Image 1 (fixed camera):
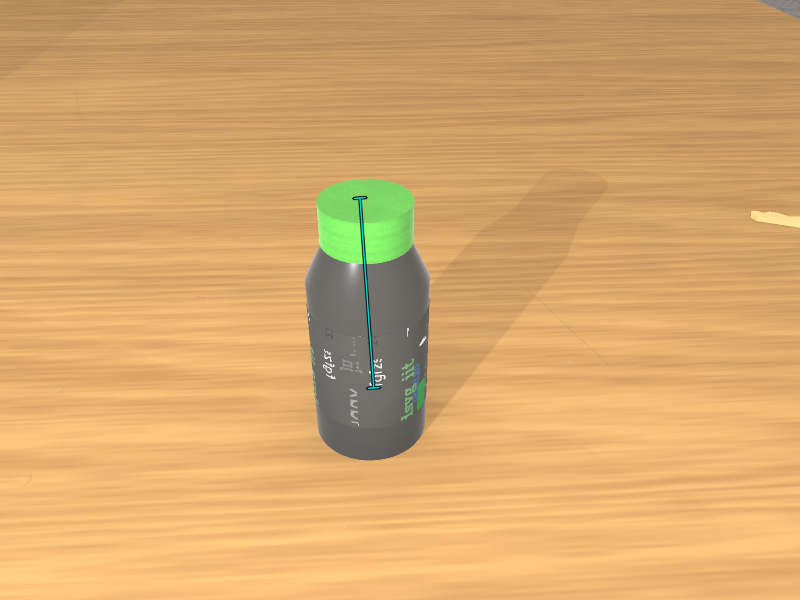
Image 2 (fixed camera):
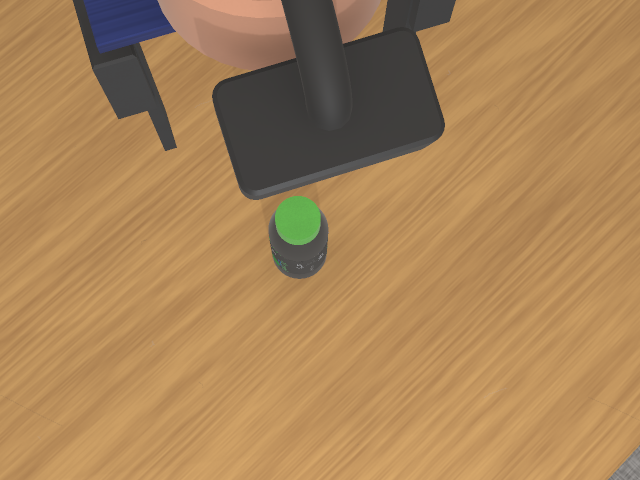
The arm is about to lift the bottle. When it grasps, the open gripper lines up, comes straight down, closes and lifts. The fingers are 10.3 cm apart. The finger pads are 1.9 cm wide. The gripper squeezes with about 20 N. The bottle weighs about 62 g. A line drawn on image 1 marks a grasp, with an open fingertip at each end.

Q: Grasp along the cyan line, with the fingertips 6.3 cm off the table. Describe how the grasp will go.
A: It's held firmly, and lifts cleanly.
